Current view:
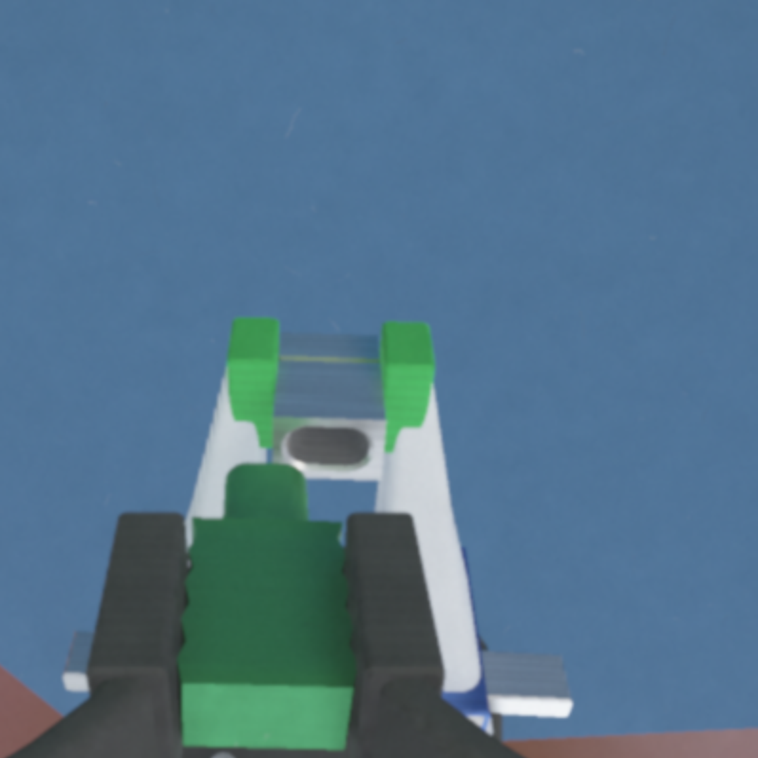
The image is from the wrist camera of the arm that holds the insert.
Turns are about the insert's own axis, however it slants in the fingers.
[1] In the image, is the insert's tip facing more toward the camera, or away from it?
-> away
